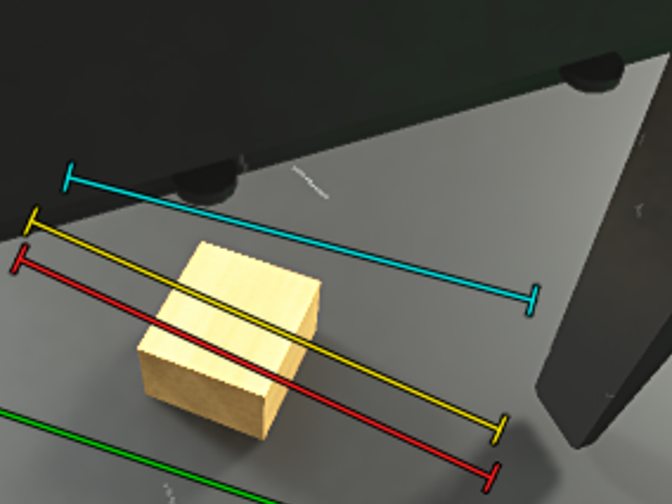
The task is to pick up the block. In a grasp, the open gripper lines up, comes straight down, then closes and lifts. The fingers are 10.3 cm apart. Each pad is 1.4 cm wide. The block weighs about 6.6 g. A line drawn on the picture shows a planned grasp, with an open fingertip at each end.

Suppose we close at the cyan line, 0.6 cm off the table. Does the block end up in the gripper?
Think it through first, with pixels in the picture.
Open fingertips: (68, 177) and (532, 300)
Way in: clear.
Between the pads: nothing. They close 0.8 cm to the side of it.
Answer: No.
